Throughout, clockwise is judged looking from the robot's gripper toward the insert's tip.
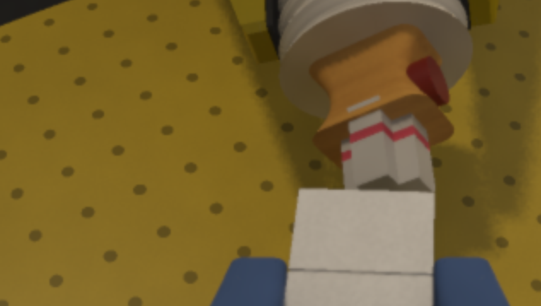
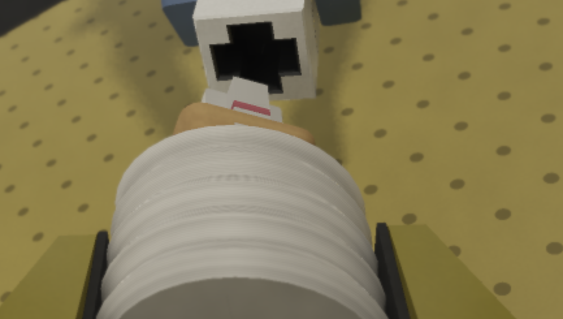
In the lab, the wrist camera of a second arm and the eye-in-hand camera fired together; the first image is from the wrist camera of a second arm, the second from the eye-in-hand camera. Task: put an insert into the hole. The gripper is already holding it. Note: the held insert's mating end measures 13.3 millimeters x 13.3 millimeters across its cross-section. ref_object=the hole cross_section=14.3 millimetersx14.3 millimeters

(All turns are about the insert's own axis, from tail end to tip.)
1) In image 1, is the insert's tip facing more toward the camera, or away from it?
toward
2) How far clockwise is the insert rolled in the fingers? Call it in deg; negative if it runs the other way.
+19.6
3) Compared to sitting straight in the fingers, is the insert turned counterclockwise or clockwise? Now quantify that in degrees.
clockwise, 19.6°
